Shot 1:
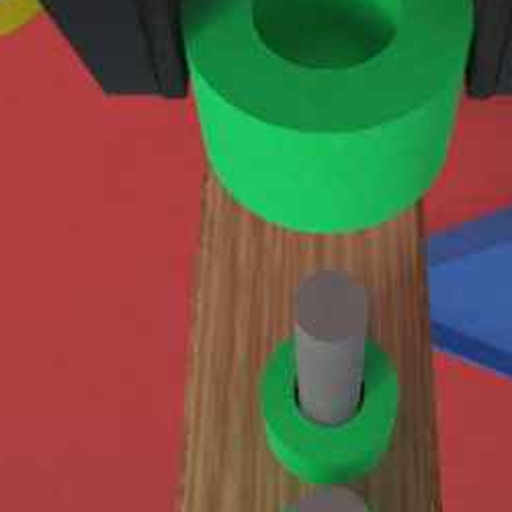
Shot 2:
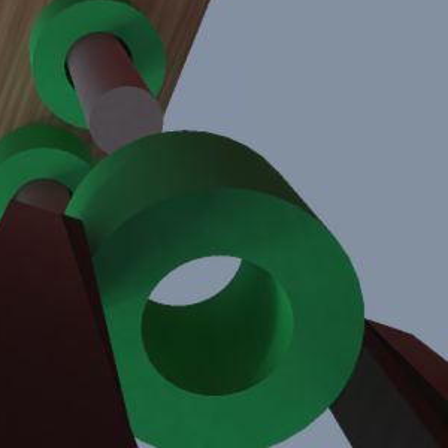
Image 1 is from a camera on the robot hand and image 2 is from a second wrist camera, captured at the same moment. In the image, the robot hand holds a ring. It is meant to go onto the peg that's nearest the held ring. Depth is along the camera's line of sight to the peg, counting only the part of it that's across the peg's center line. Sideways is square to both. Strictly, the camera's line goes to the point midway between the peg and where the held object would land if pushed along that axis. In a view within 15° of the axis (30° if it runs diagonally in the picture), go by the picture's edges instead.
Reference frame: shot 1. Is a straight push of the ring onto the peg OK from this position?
Yes. It's lined up and straight, so guide it straight on.
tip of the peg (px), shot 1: (330, 304)
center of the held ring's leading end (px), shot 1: (327, 122)
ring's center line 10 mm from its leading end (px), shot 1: (327, 52)
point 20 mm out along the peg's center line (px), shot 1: (331, 232)
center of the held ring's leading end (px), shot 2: (180, 246)
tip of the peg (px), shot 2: (126, 122)
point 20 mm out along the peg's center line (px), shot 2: (149, 170)
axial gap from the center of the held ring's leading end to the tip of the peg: 41.7 mm
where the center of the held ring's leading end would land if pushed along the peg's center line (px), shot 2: (121, 121)
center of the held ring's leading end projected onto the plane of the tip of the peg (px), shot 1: (326, 305)
